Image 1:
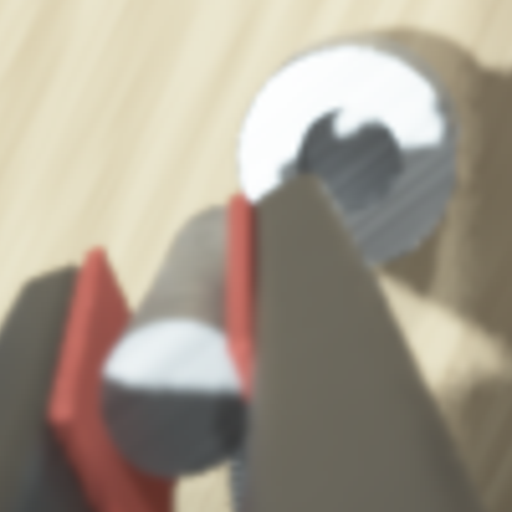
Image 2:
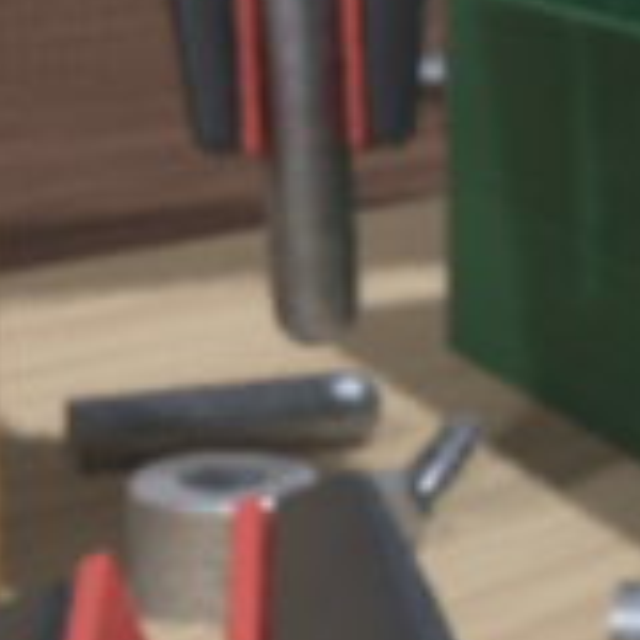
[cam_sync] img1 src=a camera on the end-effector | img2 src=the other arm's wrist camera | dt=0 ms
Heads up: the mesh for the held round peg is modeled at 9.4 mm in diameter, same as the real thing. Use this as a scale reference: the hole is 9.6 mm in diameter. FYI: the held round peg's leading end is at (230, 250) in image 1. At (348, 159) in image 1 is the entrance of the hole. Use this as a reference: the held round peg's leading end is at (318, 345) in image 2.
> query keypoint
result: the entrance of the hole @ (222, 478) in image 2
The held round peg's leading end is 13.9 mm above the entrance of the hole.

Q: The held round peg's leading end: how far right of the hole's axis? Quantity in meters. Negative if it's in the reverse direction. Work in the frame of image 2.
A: 0.0102
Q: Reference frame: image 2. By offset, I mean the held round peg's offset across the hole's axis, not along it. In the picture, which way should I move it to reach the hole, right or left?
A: left
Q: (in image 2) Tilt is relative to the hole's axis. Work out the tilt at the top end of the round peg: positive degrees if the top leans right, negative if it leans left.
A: -2°
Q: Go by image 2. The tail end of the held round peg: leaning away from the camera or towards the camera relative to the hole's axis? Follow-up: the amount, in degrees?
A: 1 deg away
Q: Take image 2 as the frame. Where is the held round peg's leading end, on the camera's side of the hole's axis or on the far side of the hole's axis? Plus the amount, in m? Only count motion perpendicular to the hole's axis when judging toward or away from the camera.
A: 0.0011 m to the far side
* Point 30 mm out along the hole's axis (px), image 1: (324, 230)
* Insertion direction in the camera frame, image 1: [0.07, -0.03, 1.00]
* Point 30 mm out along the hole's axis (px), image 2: (217, 197)
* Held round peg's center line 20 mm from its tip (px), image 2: (307, 157)
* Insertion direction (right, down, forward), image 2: [0.01, 0.99, 0.14]
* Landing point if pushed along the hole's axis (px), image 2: (319, 473)
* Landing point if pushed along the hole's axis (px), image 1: (249, 216)
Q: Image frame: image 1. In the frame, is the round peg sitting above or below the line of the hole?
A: Below
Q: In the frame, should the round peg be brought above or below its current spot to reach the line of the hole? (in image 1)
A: Above
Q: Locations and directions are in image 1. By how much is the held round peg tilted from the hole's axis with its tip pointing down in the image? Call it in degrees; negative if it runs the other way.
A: 0
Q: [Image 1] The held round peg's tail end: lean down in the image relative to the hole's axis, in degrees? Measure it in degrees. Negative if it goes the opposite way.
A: 0
